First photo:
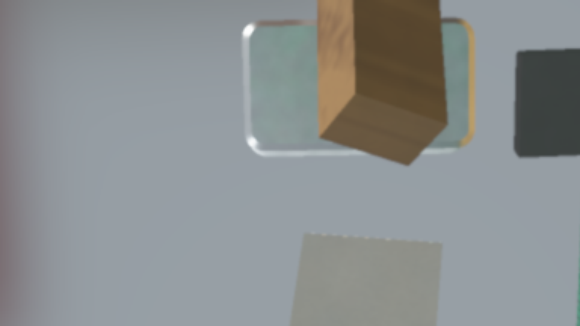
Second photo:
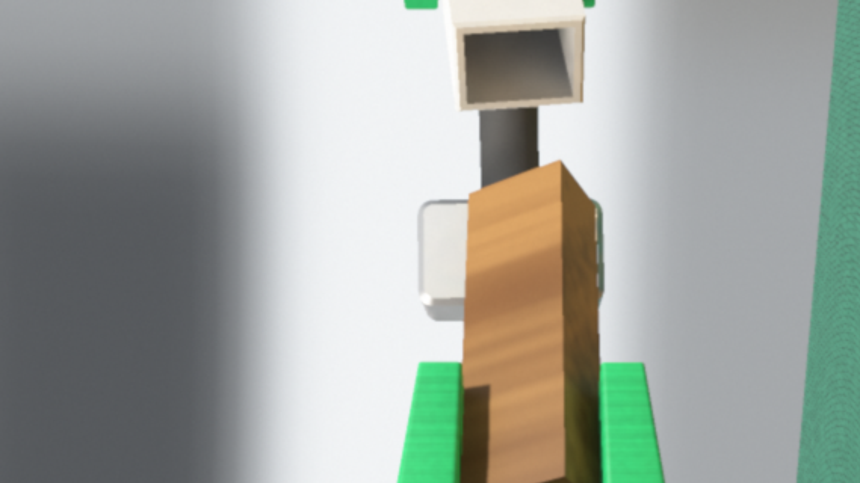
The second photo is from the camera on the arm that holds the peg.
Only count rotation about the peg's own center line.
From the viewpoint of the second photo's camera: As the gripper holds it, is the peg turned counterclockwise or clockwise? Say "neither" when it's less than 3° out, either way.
counterclockwise
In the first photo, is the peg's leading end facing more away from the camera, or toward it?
toward
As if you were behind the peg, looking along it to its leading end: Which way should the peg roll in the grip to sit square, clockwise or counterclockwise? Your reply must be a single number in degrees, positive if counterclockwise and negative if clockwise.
-29
